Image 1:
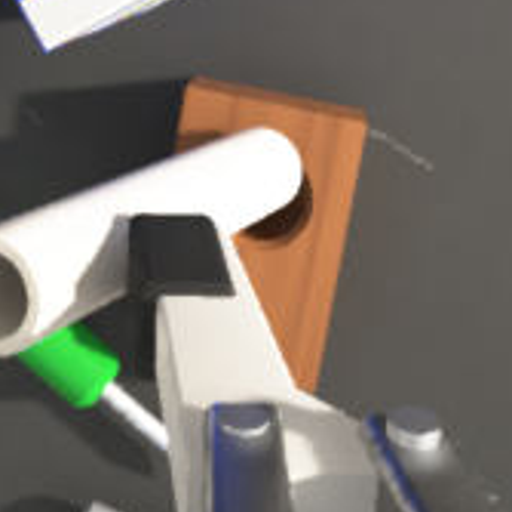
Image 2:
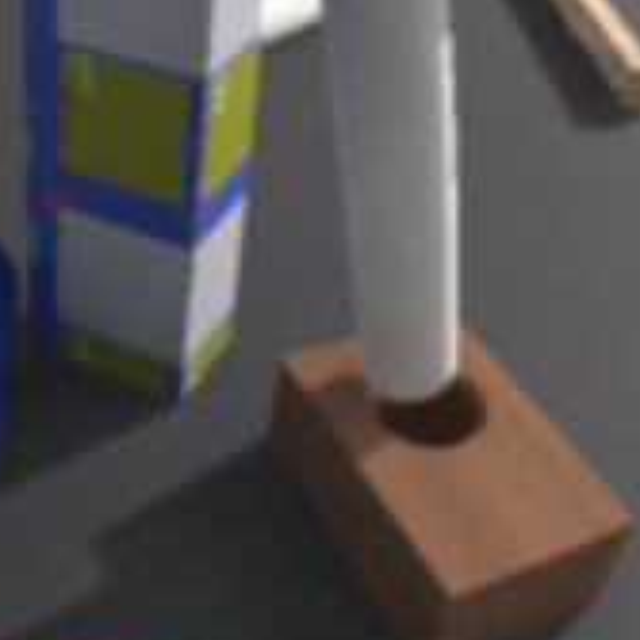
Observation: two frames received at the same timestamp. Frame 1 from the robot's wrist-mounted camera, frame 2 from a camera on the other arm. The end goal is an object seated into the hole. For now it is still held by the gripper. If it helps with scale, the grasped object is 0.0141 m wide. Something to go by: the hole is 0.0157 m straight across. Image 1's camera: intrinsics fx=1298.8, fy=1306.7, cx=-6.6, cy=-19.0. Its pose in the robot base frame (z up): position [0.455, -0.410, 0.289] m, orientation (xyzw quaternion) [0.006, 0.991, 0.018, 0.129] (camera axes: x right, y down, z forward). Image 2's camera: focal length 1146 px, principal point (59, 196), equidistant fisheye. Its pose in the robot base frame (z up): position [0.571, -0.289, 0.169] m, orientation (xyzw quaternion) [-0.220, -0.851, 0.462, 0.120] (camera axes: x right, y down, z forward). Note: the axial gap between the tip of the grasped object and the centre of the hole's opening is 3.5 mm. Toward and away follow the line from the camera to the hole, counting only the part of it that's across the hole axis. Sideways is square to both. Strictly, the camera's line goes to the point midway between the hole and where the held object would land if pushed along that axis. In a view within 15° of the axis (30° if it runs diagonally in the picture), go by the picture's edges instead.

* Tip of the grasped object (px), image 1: (260, 168)
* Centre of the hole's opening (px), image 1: (259, 198)
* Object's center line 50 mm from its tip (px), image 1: (136, 226)
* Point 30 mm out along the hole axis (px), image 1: (247, 237)
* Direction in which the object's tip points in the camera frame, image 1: [0.52, -0.04, 0.85]
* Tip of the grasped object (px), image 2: (408, 361)
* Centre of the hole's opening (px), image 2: (428, 403)
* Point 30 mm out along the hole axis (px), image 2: (472, 232)
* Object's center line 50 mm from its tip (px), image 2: (391, 87)
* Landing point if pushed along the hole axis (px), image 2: (403, 379)
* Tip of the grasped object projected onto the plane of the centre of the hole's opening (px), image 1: (261, 165)
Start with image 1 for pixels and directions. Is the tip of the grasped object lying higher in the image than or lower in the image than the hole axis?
Higher
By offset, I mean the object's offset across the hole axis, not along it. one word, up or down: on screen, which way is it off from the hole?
up
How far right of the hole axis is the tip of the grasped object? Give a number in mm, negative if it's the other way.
0.3
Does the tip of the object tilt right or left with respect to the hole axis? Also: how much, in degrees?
Right, 16°
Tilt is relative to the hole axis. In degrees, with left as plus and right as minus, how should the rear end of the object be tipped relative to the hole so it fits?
-16°
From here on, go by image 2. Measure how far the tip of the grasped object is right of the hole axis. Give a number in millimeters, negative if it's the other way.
-4.4
